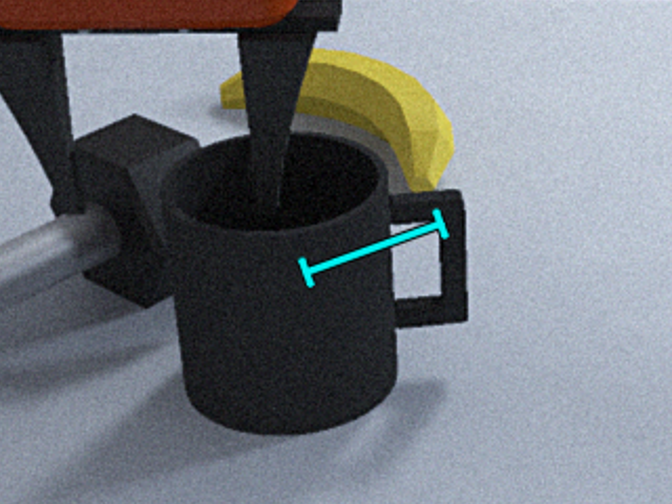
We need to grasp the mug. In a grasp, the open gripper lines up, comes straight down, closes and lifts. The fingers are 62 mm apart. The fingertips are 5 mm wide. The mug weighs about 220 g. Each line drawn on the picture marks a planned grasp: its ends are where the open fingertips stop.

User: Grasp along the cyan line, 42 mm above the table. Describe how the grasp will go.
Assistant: It's held firmly, and lifts cleanly.
